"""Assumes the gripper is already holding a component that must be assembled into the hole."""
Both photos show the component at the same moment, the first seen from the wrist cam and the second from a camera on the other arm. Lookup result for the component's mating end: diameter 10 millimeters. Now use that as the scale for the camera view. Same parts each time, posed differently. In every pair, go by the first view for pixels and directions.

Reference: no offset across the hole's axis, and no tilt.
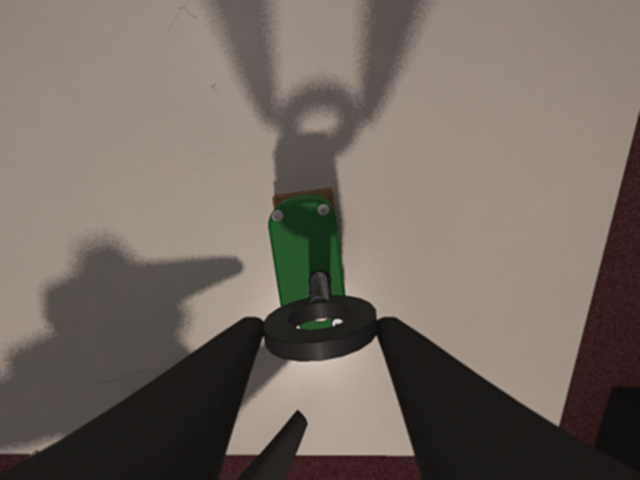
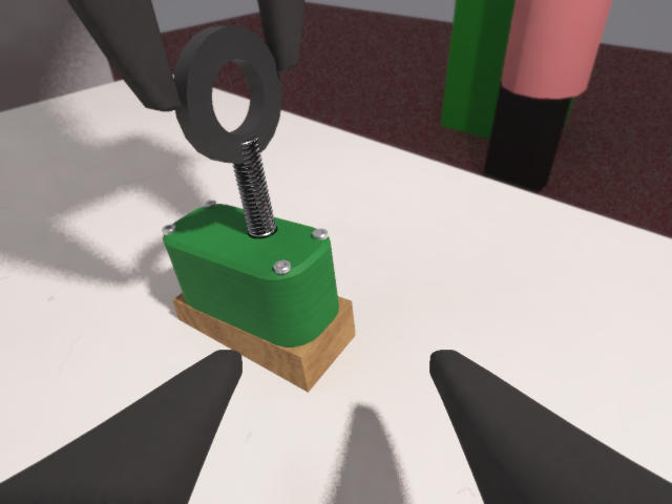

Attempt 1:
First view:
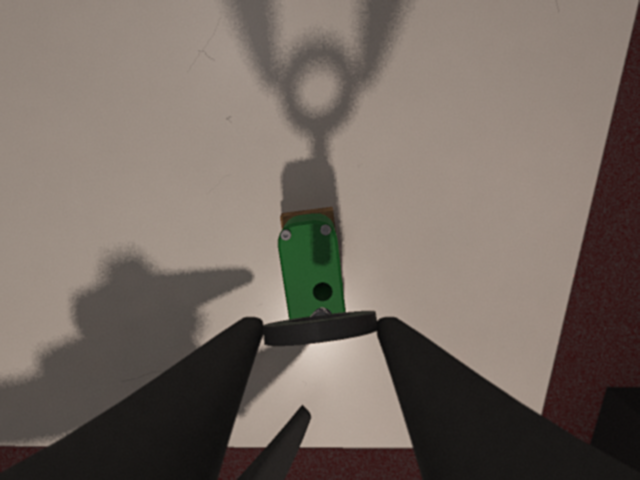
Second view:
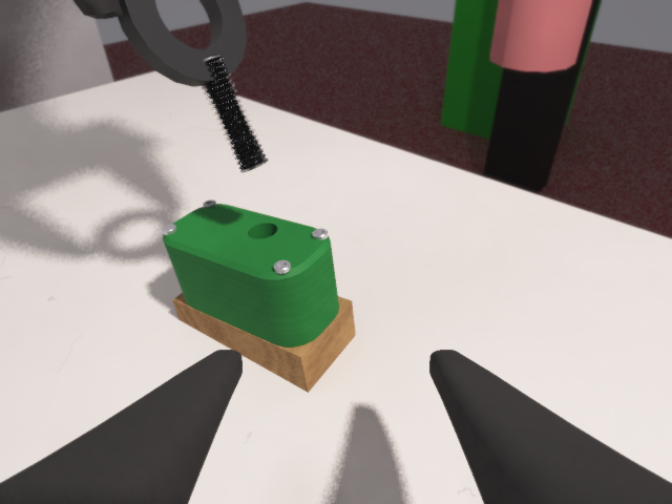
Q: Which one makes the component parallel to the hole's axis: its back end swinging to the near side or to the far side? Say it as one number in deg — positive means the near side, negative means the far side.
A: -19.8
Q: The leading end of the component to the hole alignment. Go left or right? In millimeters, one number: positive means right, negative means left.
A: +0.3
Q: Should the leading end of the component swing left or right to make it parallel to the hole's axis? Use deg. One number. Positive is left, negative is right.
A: +1.0
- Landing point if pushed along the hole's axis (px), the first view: (322, 298)
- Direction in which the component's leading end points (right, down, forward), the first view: [0.02, 0.15, 0.99]
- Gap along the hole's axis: 25.4 mm
